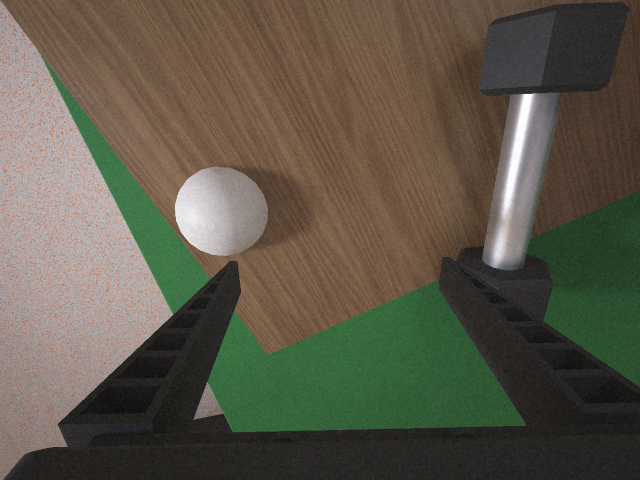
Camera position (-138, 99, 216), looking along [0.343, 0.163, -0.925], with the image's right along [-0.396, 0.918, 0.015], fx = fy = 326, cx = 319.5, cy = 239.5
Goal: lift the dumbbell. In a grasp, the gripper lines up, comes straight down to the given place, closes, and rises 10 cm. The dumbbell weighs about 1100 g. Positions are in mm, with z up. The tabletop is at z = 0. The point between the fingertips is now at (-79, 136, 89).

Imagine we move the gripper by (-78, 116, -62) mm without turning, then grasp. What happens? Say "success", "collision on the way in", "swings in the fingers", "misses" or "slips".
success

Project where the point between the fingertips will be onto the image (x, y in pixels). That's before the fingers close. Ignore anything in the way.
(564, 185)

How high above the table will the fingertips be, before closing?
27 mm

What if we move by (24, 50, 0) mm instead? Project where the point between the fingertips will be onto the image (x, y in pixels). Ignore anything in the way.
(412, 349)

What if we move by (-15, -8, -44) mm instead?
(332, 209)

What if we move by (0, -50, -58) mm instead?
(254, 197)

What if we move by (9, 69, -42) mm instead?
(432, 293)
